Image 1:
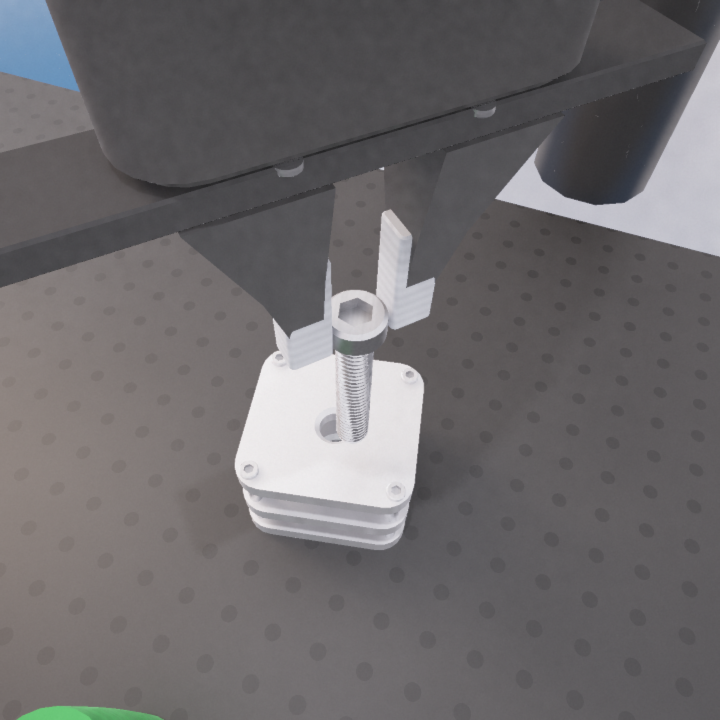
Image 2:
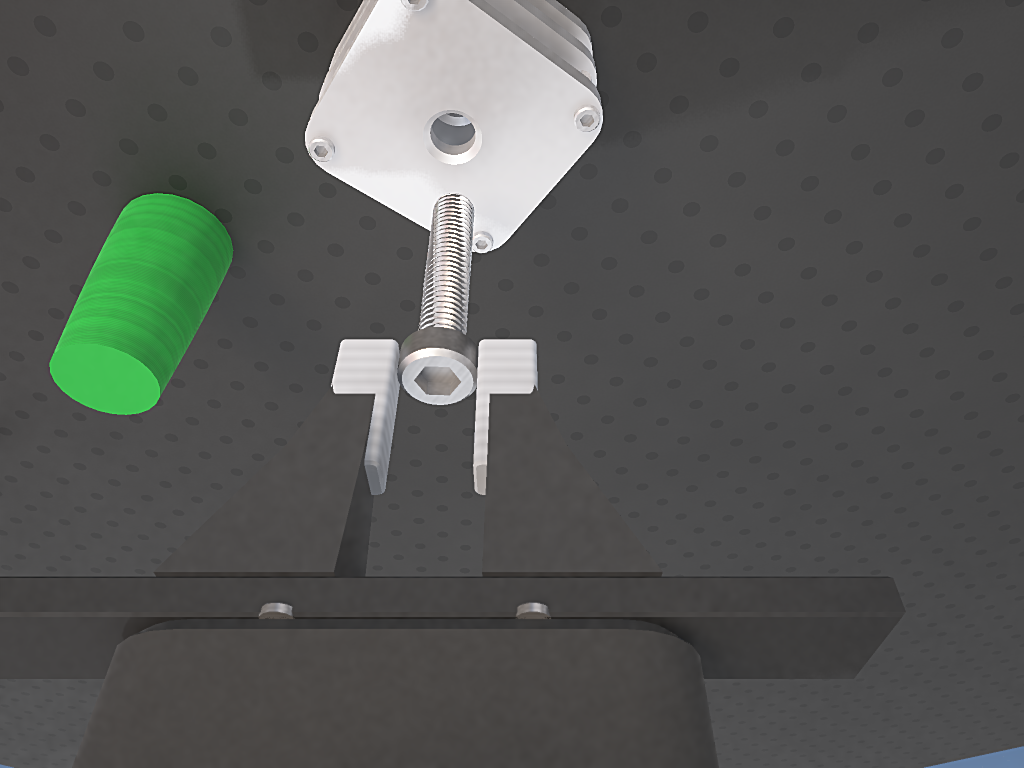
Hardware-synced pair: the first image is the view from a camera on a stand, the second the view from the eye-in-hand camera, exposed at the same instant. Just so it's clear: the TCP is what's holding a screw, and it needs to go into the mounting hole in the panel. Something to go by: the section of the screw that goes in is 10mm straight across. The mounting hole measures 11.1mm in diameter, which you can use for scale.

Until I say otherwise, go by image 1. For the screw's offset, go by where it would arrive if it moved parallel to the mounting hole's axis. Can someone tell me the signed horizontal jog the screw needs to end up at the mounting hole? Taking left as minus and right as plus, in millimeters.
-5 mm

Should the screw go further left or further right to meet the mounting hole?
left

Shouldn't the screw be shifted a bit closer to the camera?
No

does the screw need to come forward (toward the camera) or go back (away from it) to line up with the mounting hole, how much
back, 10 mm
